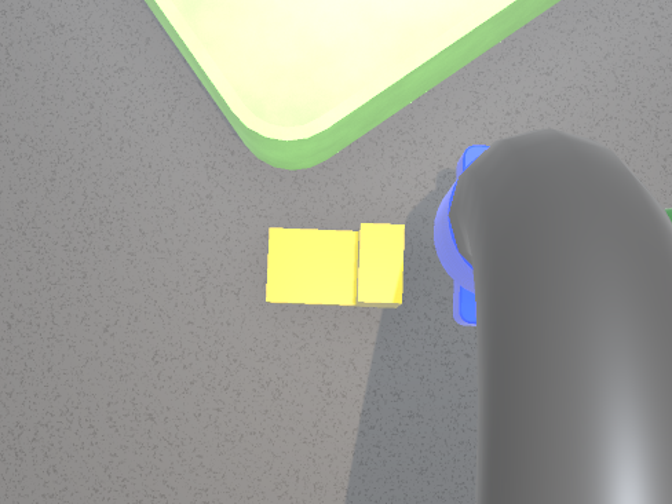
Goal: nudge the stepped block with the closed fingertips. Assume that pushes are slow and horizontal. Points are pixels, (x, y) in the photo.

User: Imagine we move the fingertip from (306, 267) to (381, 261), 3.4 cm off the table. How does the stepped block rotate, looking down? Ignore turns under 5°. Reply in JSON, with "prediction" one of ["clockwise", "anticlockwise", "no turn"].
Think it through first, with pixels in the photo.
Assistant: In the photo, it goes mostly right.
The center of mass is at (354, 267).
The push's line passes through the center of mass.
Pushing right, through the center of mass, slides it with almost no turn.
Answer: {"prediction": "no turn"}
